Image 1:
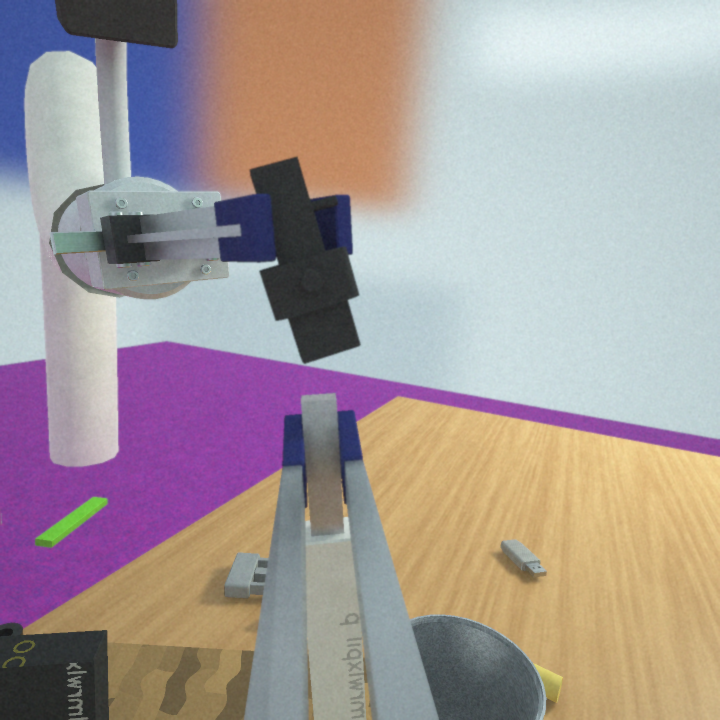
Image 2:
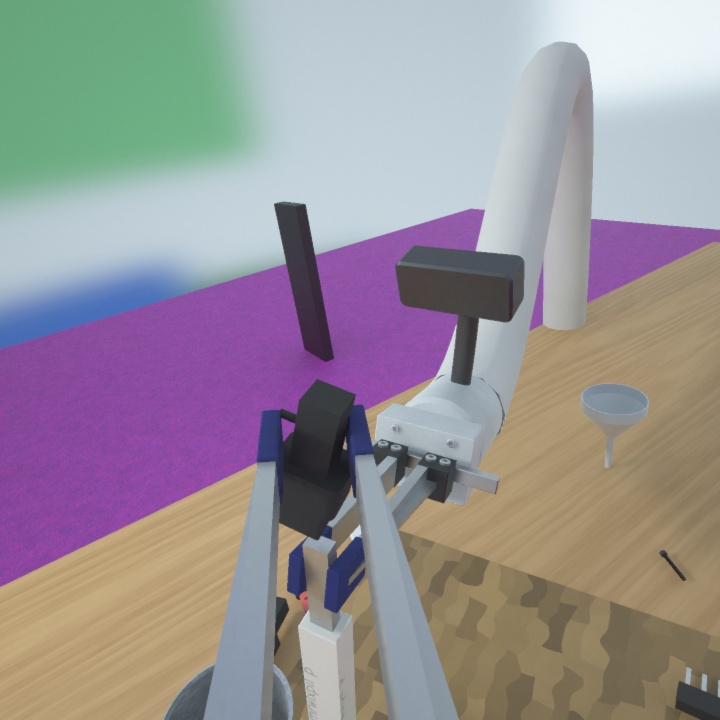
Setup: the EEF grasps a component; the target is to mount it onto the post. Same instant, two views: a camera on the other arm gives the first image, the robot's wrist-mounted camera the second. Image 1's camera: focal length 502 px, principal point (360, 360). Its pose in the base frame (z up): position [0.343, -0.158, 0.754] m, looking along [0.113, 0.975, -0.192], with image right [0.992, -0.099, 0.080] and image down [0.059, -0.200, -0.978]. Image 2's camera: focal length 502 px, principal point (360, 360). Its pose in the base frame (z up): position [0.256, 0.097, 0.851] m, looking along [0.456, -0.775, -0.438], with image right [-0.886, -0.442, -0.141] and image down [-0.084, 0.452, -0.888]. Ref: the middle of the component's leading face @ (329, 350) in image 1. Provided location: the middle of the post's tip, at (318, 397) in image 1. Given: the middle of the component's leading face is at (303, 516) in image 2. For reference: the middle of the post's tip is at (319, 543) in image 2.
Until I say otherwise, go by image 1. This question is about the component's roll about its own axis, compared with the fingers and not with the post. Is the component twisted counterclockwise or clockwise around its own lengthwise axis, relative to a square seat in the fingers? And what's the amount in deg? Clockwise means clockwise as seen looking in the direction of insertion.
Clockwise, 28°
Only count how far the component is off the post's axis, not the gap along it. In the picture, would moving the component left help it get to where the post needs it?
Yes
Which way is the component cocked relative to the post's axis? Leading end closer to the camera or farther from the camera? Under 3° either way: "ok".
ok
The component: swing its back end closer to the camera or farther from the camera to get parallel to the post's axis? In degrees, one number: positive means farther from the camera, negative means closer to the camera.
1
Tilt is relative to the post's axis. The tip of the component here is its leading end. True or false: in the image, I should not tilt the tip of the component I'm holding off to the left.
False
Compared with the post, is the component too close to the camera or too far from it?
Too far
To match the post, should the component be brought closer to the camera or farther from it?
Closer
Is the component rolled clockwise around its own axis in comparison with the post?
No
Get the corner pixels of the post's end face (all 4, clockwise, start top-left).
(301, 395), (335, 393), (336, 399), (301, 401)
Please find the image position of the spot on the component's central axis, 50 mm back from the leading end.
(278, 183)
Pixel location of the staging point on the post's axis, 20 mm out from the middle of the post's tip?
(314, 332)
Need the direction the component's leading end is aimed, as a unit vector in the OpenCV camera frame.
[0.27, 0.93, 0.25]
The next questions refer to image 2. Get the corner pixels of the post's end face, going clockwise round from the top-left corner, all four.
(311, 532), (336, 541), (327, 554), (302, 544)
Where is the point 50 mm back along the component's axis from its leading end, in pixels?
(325, 409)
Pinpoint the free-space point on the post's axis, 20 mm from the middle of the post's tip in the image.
(316, 502)
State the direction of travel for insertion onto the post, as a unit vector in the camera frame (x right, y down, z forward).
[0.02, 0.88, 0.47]
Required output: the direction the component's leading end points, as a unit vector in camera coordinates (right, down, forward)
[-0.20, 0.82, 0.54]
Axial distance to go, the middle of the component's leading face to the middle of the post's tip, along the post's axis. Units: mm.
14 mm
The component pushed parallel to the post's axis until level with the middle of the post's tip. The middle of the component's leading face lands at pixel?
(306, 543)
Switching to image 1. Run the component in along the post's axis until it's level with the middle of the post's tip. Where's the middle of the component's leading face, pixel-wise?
(332, 394)
